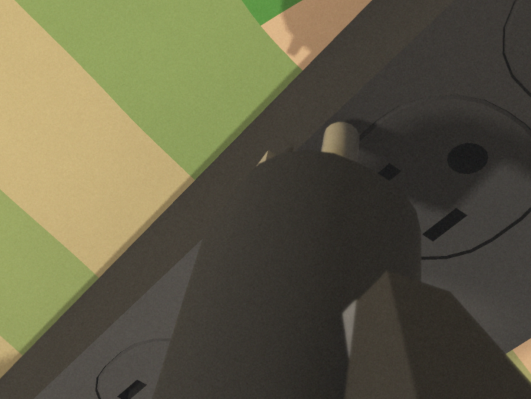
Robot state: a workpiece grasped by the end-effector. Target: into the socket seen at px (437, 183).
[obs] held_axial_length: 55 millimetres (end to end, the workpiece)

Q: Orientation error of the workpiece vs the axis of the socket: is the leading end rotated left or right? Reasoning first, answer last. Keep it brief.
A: Leading end at [319, 163]
30 mm back along its center line: [294, 319]
If it were straight, that would be at [315, 333]
The difference has a component of 19.8 px left
At about 8.95 px/mm, that's 19.8 / 8.95 = 2.2 mm
Its tail end leans asin(2.2 / 30) = 4° that way, so its leading end points right
So: Right
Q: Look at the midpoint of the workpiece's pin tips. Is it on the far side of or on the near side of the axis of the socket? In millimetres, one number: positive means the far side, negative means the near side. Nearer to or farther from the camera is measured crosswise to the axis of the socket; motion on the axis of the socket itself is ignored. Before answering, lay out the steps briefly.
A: Leading end at [319, 163], socket at [437, 183]
Gap along the axis ≈ 1.7 mm
Pushed straight in, it lands at [319, 155]
Its miss has a component of 32.9 px to the near side
Scale that way ≈ 5.46 px/mm
Offset = 32.9 / 5.46 = 6.0 mm
So: -6.0
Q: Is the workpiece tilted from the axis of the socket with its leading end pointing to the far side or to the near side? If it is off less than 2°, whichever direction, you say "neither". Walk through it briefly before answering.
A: Leading end at [319, 163]
30 mm back along its center line: [294, 319]
If it were straight, that would be at [315, 333]
The difference has a component of 13.3 px to the near side
At about 6.05 px/mm, that's 13.3 / 6.05 = 2.2 mm
Its tail end leans asin(2.2 / 30) = 4° that way, so its leading end points to the far side
So: Far side
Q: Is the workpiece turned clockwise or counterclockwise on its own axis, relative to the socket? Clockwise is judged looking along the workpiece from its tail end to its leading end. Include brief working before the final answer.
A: Across its leading end, its midline runs from [275, 138] to [362, 187]
Matched to the socket, that would run from [279, 134] to [358, 192]
So it's rolled about 8° counterclockwise
So: Counterclockwise
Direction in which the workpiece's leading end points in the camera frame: [0.21, -0.52, 0.83]
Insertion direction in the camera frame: [0.12, -0.58, 0.80]
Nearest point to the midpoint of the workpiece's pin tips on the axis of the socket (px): [438, 191]
